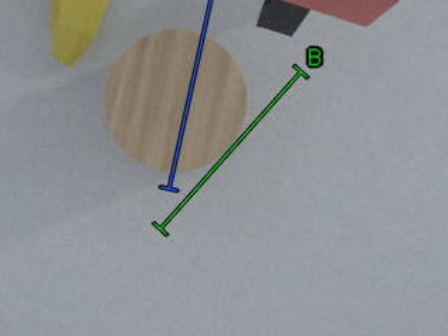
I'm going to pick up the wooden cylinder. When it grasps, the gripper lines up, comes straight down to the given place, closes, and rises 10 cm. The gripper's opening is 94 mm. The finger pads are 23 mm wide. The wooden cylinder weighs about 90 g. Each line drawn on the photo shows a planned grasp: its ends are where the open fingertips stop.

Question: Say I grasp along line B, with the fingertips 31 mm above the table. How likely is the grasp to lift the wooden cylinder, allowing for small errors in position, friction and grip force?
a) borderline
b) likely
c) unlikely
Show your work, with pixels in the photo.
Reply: Open fingertips: (160, 228) and (300, 71)
Way in: clear.
The fingers overlap it by 22 mm from their tips.
They meet a corner or a slope.
That's too steep for friction to hold.
Answer: c
